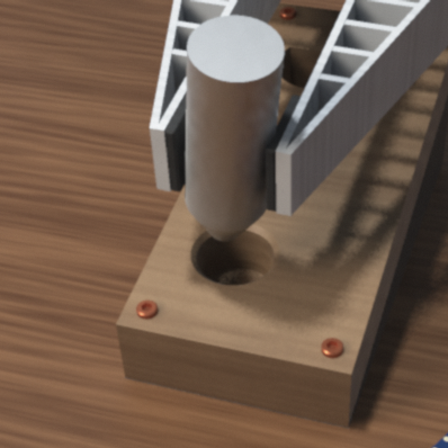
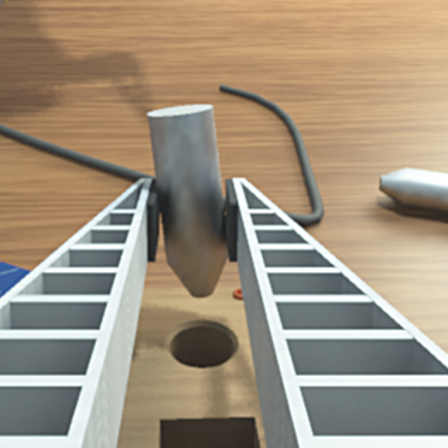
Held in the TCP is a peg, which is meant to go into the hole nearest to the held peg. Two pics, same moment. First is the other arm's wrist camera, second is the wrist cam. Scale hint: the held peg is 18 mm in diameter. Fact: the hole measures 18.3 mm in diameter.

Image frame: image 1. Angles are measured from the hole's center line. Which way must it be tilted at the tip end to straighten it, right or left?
right

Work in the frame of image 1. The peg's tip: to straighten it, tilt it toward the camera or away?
Toward, by 7°.

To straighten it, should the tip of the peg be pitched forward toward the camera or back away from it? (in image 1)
The tip should be pitched forward toward the camera.

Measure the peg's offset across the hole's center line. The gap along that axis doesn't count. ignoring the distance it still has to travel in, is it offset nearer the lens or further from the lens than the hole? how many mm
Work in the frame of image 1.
nearer the lens, 4.7 mm

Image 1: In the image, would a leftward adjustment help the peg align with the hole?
No

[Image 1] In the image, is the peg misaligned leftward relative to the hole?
Yes

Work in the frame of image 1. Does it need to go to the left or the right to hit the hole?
right
